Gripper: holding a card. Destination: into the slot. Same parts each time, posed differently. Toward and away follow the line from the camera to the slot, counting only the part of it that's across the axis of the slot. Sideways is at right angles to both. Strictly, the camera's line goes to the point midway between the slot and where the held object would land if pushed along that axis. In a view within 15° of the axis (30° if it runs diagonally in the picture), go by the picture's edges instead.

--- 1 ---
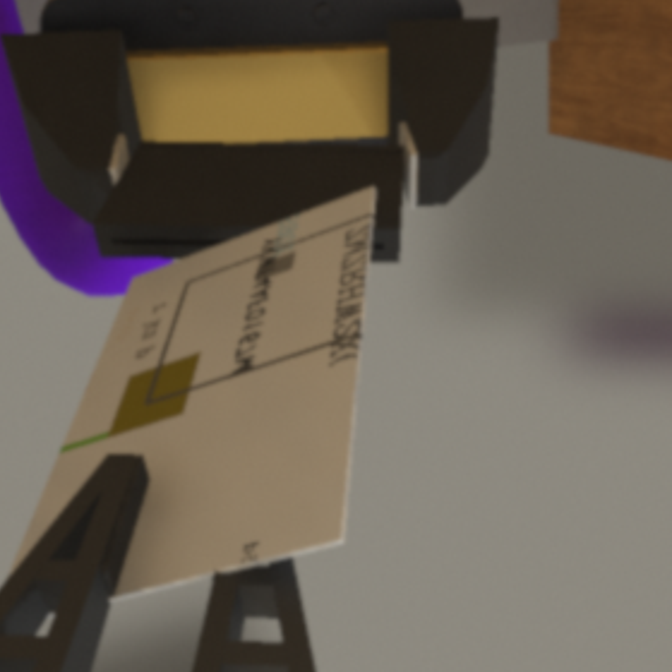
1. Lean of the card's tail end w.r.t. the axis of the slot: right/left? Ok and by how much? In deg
Right, 1°

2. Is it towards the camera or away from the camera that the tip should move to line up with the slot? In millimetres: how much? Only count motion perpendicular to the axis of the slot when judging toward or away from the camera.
Away, 2.5 mm

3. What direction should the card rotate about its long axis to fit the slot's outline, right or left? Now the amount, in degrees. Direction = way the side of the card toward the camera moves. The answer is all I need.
Right, 23°

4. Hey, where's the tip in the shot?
(248,235)

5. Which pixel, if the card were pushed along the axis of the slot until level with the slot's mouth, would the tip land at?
(249,232)

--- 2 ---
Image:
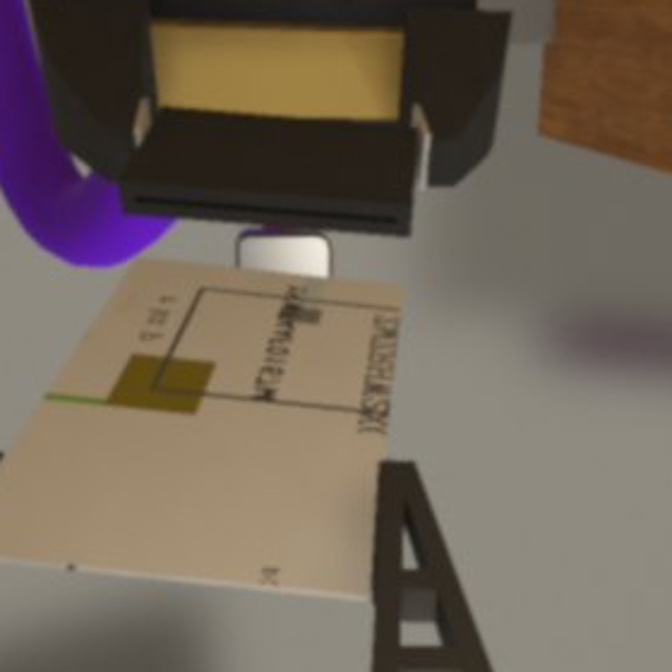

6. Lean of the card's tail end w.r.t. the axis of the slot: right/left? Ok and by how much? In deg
Left, 3°

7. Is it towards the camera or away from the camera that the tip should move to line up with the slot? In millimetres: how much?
Towards, 6.0 mm

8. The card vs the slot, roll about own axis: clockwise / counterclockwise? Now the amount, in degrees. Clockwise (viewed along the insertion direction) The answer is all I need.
Clockwise, 1°

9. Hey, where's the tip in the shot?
(270,272)

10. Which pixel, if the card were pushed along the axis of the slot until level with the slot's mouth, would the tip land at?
(279,241)

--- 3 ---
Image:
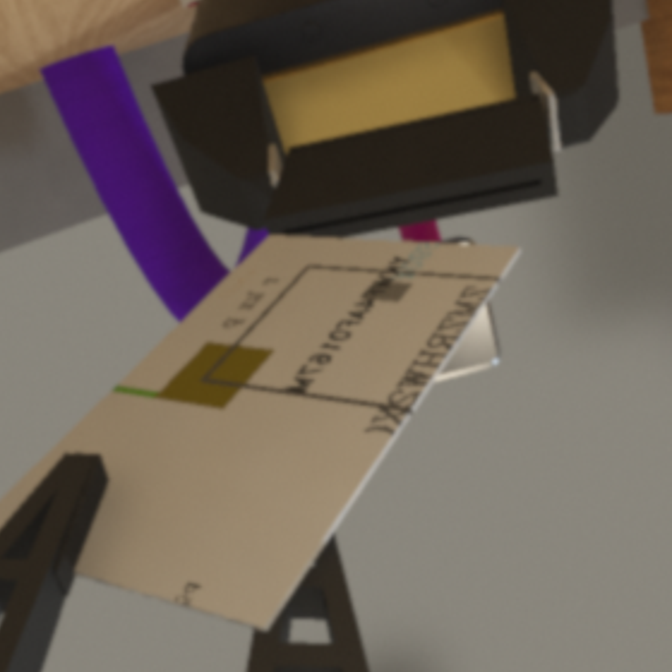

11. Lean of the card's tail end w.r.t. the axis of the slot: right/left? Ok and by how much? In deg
Left, 22°

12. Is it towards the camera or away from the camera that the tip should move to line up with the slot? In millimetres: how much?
Away, 1.3 mm

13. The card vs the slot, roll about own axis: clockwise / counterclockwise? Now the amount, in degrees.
Clockwise, 1°

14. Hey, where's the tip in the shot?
(386,242)

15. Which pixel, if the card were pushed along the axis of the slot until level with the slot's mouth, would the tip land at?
(391,200)

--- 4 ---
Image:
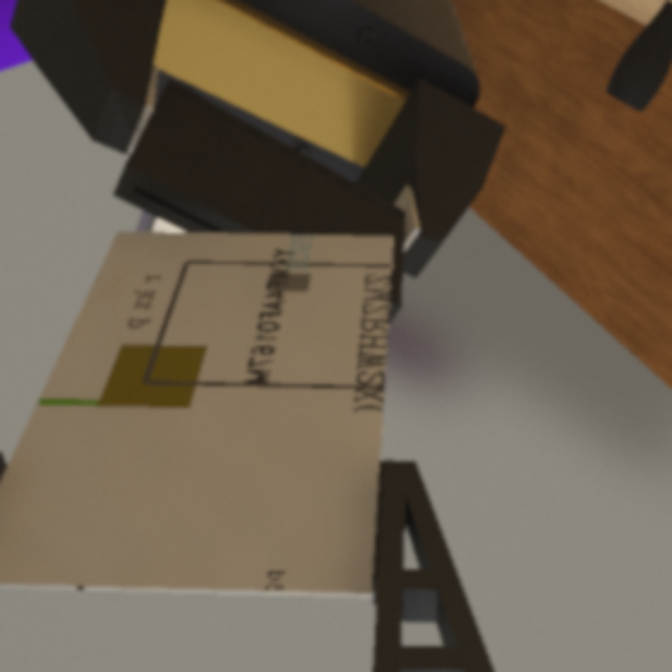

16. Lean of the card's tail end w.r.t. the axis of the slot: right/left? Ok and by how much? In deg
0°

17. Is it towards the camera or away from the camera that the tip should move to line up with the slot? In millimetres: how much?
Away, 4.7 mm

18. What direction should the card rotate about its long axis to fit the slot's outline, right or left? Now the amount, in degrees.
Right, 31°

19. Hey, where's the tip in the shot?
(255,235)

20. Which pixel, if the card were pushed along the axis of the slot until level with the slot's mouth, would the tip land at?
(256,230)

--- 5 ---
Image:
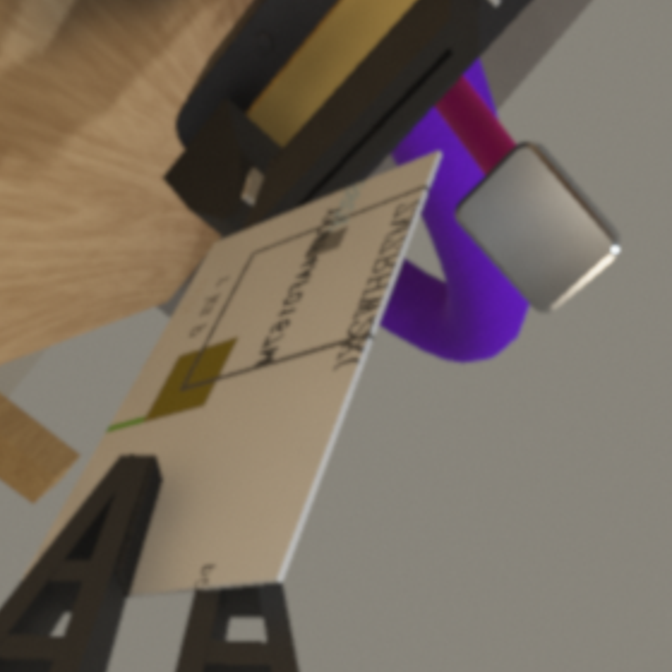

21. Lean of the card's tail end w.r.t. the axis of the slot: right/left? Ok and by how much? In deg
Left, 7°

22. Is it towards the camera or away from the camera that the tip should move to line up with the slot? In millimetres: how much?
Towards, 6.9 mm

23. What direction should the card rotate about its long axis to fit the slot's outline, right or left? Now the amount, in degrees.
Left, 16°

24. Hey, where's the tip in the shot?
(318,202)

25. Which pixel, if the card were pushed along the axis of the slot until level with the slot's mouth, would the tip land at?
(322,186)

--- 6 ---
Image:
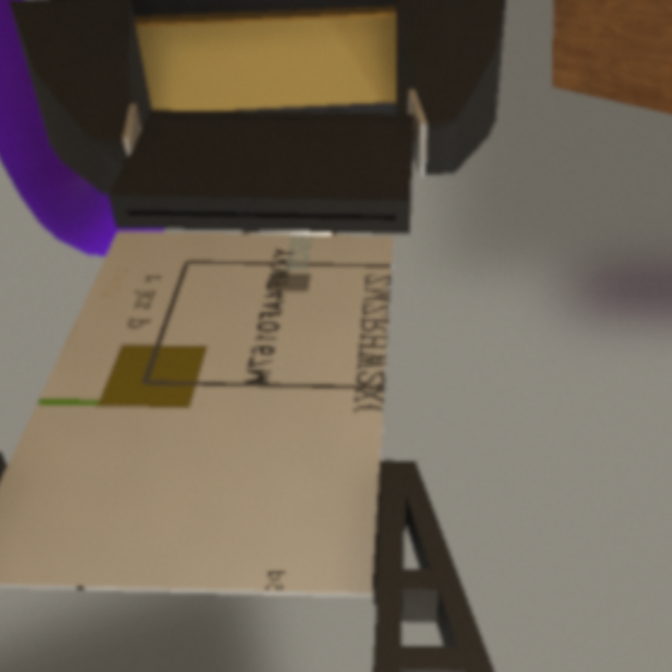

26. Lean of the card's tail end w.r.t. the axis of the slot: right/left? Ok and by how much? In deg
0°

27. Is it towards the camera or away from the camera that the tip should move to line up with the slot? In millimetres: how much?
0.0 mm

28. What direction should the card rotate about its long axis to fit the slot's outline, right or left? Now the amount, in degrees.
0°

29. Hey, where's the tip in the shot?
(255,235)

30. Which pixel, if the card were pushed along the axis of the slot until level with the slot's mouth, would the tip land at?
(260,215)

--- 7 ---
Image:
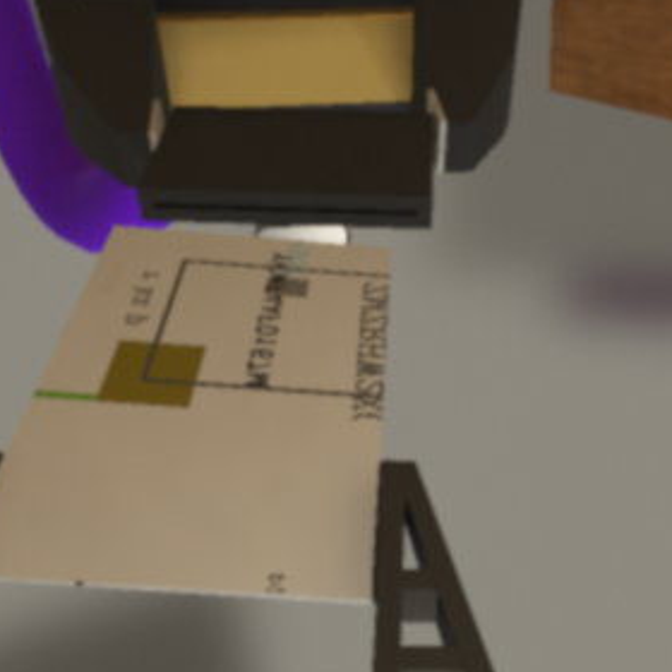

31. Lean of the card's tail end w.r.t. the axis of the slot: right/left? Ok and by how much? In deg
0°

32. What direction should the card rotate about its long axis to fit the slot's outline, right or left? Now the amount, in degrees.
Left, 3°

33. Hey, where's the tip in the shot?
(253,238)

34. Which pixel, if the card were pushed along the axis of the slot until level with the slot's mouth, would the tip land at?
(261,207)

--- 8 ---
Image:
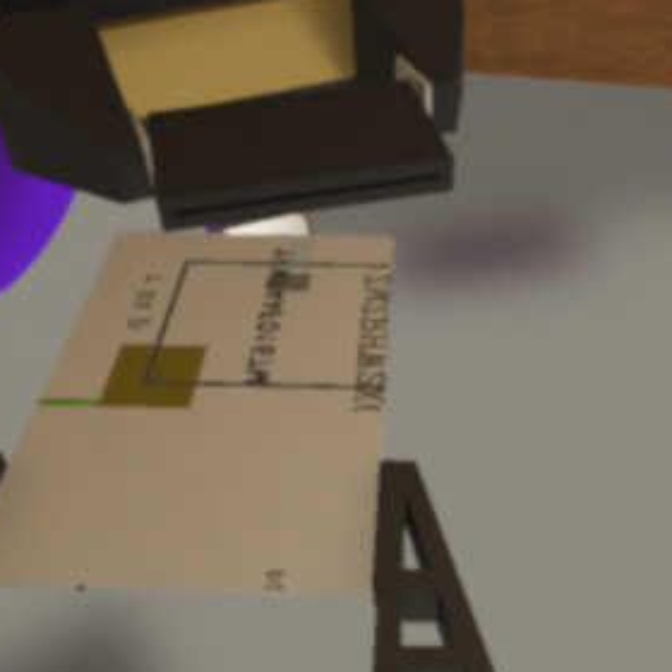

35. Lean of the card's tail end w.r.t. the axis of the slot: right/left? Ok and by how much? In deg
Left, 14°

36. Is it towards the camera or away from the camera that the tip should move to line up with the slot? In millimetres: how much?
Towards, 0.7 mm

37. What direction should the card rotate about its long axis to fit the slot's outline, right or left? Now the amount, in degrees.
Left, 2°

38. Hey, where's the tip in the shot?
(255,235)

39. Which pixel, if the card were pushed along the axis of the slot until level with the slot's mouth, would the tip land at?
(250,213)
